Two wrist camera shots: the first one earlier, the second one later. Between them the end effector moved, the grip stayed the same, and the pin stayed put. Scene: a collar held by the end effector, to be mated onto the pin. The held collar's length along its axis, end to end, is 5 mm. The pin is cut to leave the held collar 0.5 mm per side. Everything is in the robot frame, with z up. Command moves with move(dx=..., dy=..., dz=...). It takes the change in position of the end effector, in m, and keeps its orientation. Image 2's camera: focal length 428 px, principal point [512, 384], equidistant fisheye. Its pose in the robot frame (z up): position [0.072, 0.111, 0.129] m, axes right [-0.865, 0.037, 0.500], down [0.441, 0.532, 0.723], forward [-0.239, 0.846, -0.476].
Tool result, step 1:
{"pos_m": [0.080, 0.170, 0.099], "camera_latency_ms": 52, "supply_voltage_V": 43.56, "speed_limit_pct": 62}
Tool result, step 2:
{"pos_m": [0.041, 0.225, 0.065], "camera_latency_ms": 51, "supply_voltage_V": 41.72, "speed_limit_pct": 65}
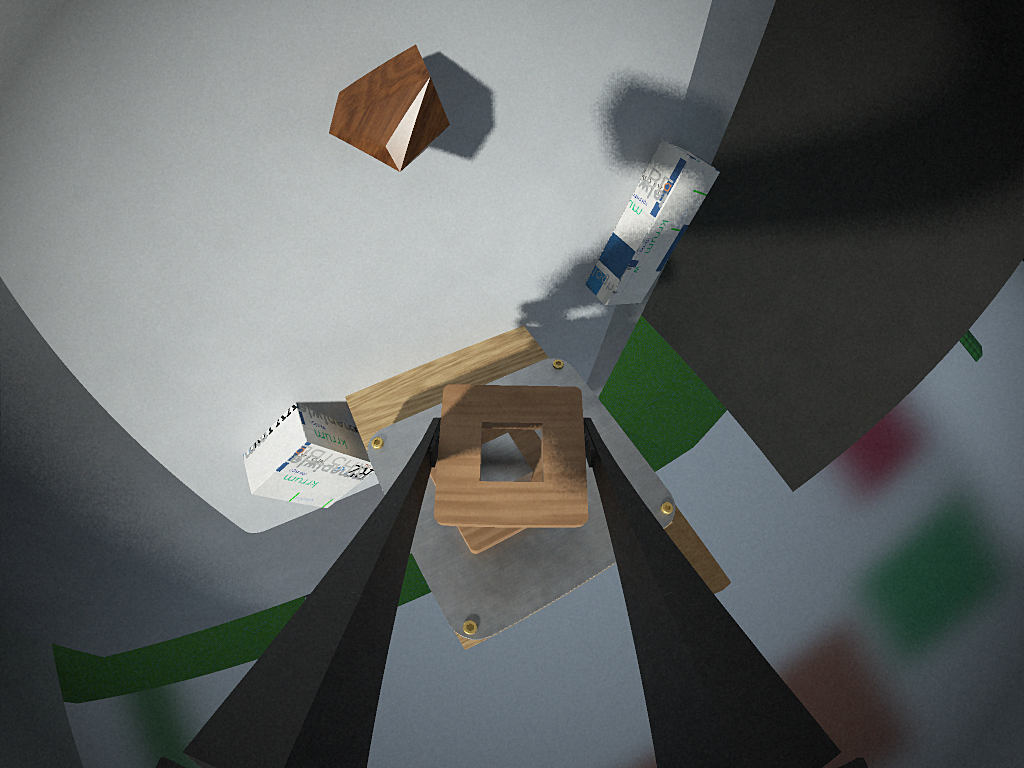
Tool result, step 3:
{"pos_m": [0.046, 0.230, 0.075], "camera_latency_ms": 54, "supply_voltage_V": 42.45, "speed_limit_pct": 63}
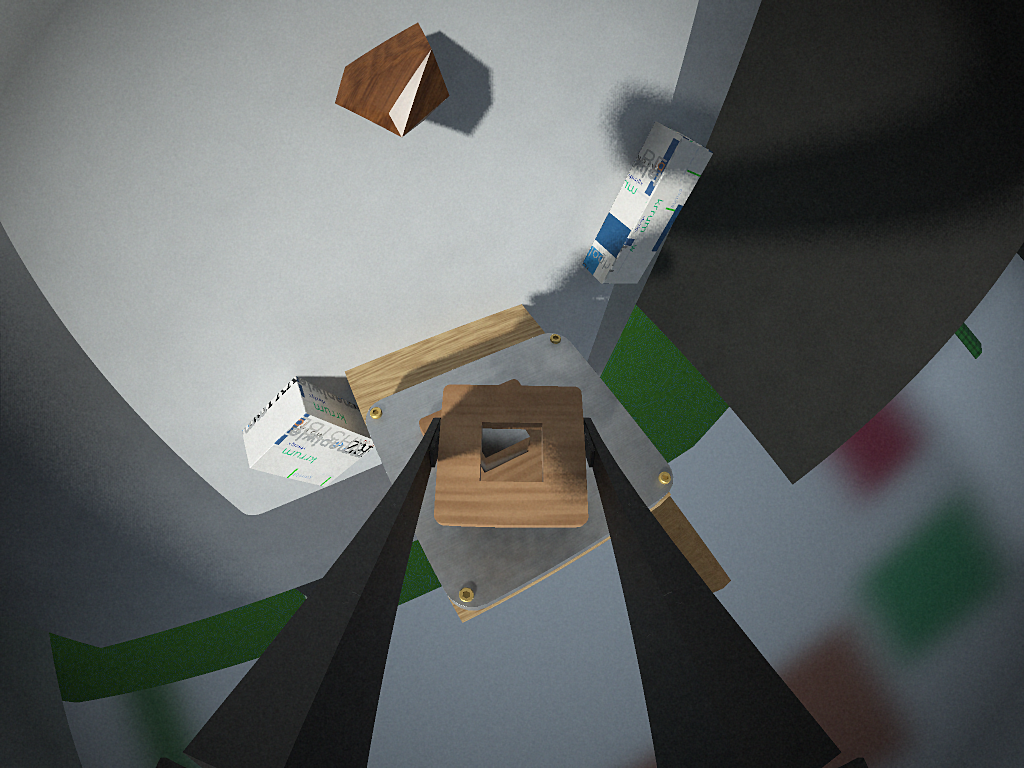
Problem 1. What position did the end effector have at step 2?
[0.041, 0.225, 0.065]

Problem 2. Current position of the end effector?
[0.046, 0.230, 0.075]
